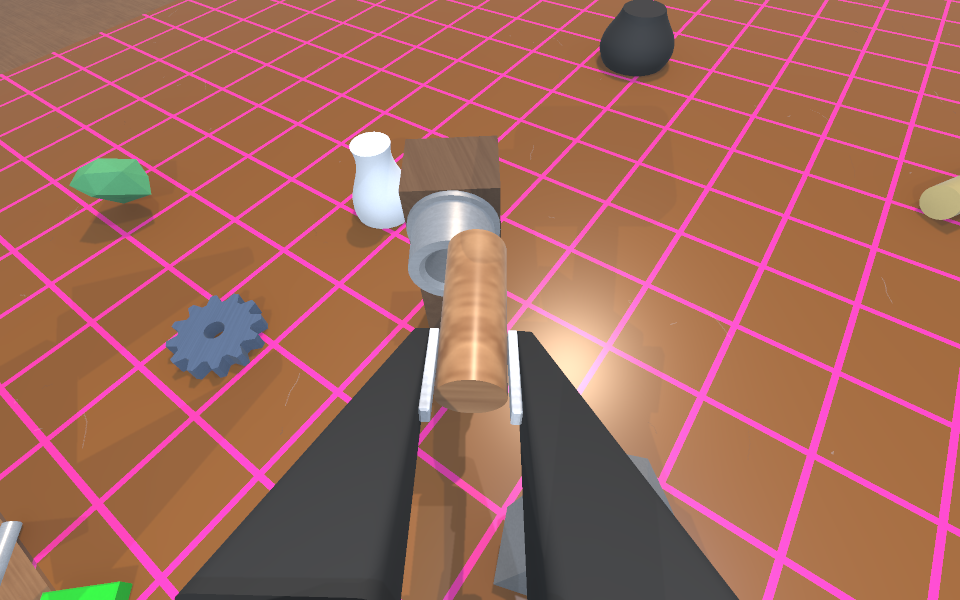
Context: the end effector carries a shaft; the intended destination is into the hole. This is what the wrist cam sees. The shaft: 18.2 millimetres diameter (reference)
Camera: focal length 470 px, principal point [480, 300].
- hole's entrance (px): [452, 271]
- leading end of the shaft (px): [477, 250]
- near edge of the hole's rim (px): [451, 252]
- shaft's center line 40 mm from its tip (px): [472, 363]
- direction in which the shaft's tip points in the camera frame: [0.03, -0.79, 0.61]
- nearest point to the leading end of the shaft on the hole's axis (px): [452, 277]
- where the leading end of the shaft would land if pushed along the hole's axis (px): [476, 243]

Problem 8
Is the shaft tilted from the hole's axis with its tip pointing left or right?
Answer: right

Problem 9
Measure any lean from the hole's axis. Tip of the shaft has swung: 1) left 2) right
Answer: 2

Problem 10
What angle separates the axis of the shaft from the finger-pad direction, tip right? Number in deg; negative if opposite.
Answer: 0

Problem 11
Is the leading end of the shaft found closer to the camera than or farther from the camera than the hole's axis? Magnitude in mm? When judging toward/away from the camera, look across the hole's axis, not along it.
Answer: closer, 13.3 mm

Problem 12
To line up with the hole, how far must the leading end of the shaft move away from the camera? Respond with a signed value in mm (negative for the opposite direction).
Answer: 13.3

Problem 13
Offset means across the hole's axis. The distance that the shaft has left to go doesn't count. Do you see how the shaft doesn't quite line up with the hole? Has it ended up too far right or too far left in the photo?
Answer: It's ended up too far right.
